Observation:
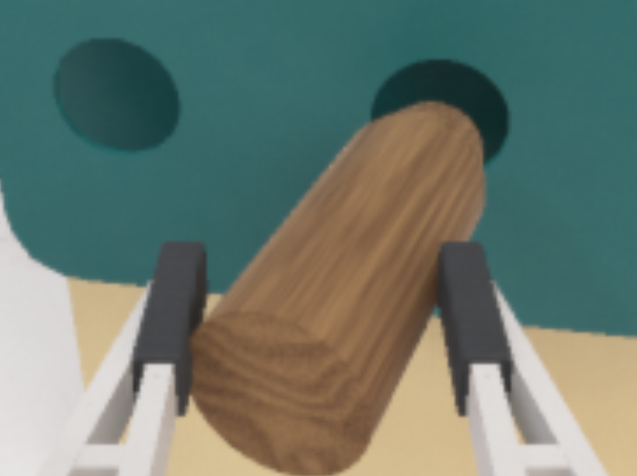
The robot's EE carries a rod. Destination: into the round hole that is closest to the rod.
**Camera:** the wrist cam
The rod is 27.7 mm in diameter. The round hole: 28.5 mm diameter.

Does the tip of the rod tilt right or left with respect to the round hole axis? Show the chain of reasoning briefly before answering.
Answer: Tip at [436, 143]
50 mm back along its center line: [345, 287]
If it were straight, that would be at [416, 301]
The difference has a component of 73.0 px left
At about 6.51 px/mm, that's 73.0 / 6.51 = 11.2 mm
Its tail end leans asin(11.2 / 50) = 13° that way, so its tip points right
Answer: Right
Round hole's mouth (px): [439, 122]
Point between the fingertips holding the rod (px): [321, 269]
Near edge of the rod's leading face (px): [442, 103]
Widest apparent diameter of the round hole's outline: 139 px
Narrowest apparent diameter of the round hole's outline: 122 px
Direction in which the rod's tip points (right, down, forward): [0.38, -0.42, 0.82]
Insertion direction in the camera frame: [0.17, -0.46, 0.87]
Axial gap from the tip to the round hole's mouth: 8.3 mm
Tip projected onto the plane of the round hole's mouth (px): [439, 124]
